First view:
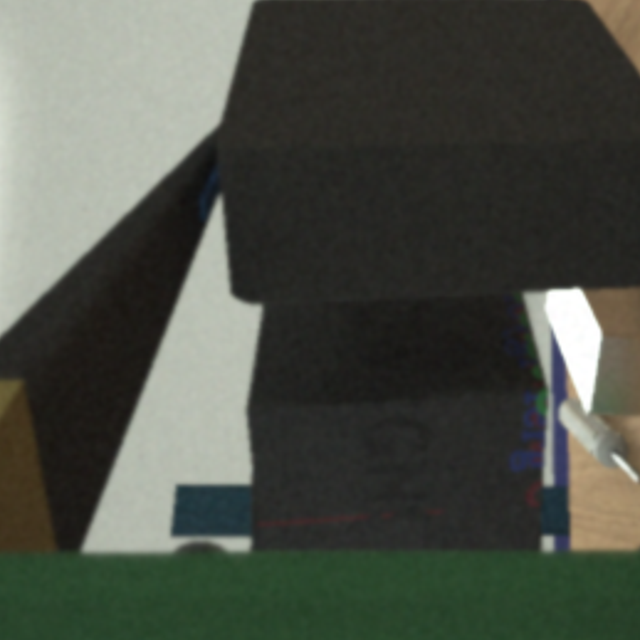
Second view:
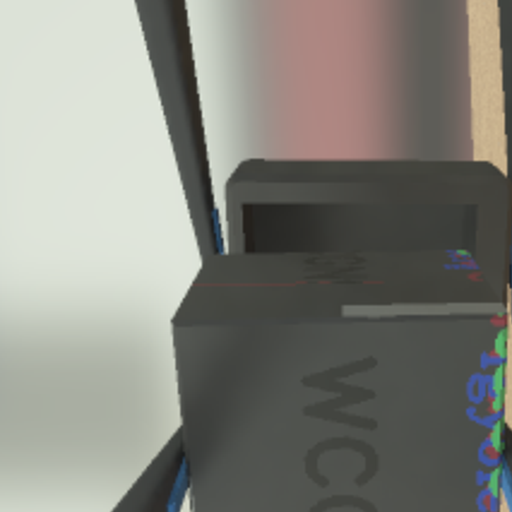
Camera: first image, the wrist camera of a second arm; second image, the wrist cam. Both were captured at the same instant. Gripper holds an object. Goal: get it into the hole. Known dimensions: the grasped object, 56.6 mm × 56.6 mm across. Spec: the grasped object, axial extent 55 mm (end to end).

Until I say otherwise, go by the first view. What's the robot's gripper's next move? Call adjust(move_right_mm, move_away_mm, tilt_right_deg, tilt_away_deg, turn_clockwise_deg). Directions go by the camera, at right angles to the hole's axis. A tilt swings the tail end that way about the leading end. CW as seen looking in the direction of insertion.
adjust(5.3, -4.2, -1, 1, 1)
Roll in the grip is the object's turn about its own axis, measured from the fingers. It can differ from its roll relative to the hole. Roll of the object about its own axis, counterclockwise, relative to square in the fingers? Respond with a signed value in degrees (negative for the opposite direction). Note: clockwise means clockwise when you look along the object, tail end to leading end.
+1
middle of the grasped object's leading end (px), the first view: (395, 309)
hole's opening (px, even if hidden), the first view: (422, 195)
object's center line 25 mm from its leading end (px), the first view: (397, 401)
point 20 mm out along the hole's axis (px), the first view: (421, 281)
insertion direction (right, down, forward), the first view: [0.04, -0.90, -0.44]
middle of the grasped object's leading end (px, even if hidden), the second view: (341, 373)
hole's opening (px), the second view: (360, 317)
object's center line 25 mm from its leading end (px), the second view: (343, 411)
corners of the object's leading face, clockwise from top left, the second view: (212, 257), (462, 252), (456, 476), (231, 483)
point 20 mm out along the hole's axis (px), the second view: (362, 341)
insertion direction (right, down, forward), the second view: [-0.06, -0.41, 0.91]
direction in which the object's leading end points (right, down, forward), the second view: [-0.07, -0.39, 0.92]
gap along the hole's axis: 30 mm
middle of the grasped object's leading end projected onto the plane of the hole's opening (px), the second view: (341, 334)
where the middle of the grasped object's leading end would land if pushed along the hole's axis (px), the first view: (395, 185)
